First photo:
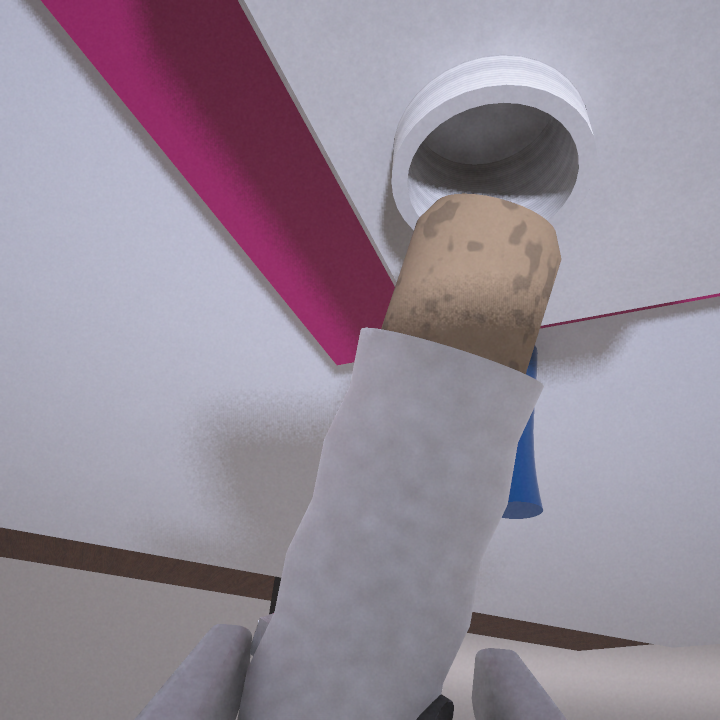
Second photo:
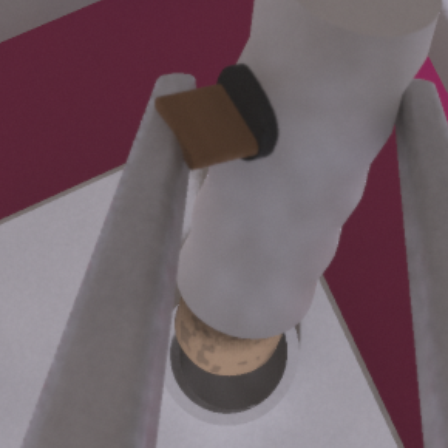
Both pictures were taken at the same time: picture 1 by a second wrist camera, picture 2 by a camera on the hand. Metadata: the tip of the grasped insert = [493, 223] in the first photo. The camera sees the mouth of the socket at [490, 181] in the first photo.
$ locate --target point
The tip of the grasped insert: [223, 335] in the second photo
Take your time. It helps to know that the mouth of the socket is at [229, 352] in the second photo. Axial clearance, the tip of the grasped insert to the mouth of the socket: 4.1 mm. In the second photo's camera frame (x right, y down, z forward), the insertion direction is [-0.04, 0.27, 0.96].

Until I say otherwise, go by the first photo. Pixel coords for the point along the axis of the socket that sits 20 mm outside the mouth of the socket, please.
[503, 315]
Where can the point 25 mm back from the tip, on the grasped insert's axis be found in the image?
[426, 428]
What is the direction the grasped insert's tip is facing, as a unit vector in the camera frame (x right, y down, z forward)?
[0.32, -0.95, 0.06]
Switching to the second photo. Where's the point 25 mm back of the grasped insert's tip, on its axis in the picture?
[258, 243]
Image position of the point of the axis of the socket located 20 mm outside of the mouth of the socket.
[221, 350]
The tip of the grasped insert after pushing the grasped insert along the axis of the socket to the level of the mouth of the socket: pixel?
[225, 335]
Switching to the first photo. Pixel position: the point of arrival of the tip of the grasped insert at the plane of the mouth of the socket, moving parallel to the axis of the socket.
[491, 199]
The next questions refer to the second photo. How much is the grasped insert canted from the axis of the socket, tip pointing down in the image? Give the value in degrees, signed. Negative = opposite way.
+30
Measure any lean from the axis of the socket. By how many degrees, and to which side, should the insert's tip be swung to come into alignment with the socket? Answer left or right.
14 degrees, right
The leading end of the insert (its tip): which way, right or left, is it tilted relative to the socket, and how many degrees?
Left, 14°
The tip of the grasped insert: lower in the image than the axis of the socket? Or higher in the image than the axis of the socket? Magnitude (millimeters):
2.6 mm higher
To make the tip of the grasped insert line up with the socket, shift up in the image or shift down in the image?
Down
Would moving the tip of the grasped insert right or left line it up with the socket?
Right
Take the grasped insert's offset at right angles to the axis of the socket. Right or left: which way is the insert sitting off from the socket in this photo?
left
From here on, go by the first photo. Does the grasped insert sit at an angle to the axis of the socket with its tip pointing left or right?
Right
